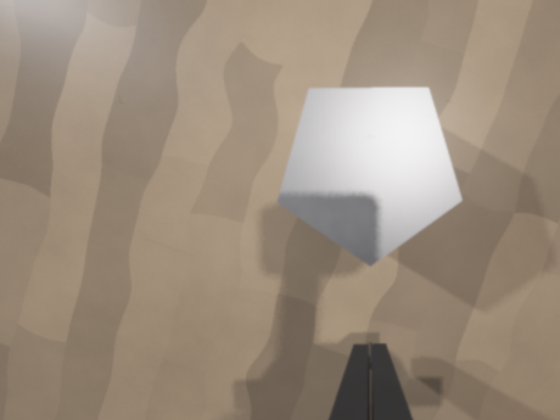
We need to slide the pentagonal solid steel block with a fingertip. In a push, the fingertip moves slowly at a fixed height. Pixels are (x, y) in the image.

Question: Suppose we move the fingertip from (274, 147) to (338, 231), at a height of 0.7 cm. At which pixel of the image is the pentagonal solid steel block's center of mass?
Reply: (369, 171)

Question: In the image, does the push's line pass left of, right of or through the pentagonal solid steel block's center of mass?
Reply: Left of it

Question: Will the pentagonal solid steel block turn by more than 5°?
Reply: Yes.
